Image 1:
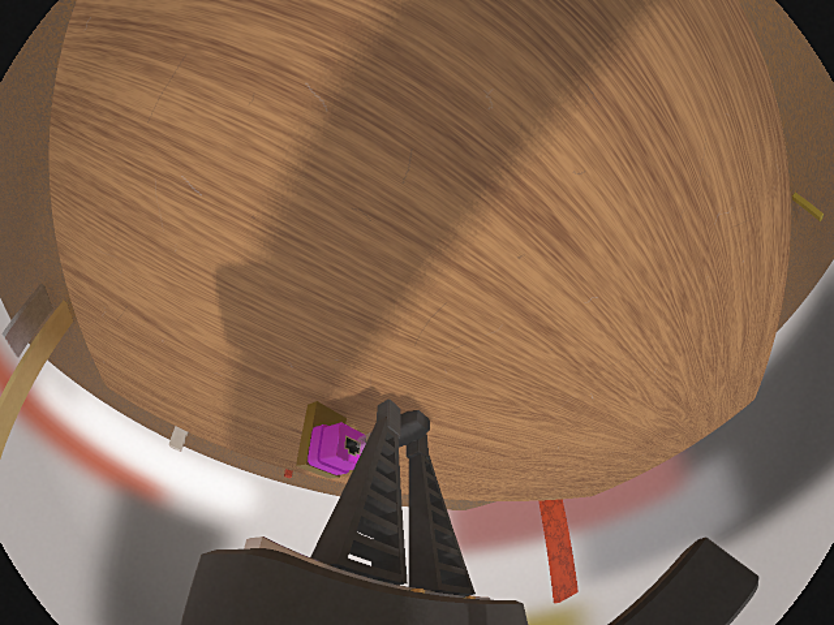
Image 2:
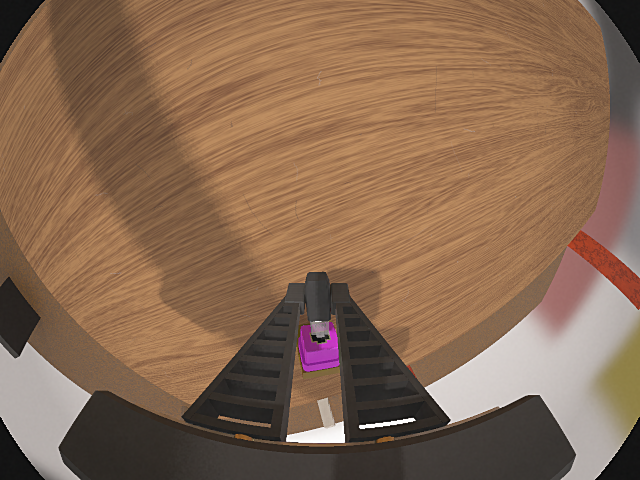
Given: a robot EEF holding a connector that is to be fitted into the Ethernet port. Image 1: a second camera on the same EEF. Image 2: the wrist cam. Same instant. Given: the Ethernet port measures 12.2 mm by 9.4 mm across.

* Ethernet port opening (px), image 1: (352, 445)
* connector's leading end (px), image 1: (364, 447)
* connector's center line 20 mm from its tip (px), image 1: (388, 436)
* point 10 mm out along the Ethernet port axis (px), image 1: (364, 442)
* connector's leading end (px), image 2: (320, 331)
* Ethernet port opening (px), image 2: (320, 336)
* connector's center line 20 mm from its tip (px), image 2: (318, 309)
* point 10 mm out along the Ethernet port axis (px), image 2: (320, 327)
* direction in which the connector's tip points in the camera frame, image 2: [0.05, 0.91, 0.42]
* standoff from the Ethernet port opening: 11.0 mm
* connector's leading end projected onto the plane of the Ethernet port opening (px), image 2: (319, 340)
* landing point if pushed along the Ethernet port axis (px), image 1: (351, 450)
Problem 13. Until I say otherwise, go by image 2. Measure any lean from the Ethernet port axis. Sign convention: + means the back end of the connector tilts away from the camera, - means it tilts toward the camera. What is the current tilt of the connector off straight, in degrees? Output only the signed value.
+5
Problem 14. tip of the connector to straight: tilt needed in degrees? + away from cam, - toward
+5°
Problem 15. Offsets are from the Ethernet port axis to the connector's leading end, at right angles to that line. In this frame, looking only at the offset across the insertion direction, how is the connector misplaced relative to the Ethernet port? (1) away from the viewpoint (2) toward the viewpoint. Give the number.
2
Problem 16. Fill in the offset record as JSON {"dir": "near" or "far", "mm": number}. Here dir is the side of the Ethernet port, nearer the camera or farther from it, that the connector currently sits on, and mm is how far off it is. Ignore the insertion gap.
{"dir": "near", "mm": 3.8}
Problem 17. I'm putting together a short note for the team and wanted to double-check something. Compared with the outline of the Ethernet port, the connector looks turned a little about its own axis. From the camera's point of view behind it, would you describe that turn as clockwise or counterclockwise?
Clockwise
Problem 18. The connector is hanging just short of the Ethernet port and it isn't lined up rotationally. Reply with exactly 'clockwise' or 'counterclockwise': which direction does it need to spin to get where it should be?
counterclockwise
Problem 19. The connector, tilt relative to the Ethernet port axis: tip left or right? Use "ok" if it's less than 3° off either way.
right
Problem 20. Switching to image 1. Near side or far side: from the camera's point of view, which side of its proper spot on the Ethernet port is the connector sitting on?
Near side
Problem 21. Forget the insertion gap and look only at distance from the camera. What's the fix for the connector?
Move it away from the camera.
